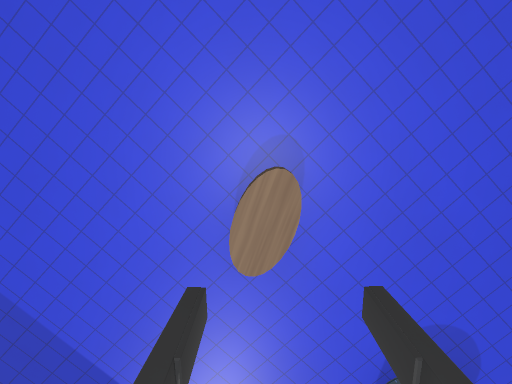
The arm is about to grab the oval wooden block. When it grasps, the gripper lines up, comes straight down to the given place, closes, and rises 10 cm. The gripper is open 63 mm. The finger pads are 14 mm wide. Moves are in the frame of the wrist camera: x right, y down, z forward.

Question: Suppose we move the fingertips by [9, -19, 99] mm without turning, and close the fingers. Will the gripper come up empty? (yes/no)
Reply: yes
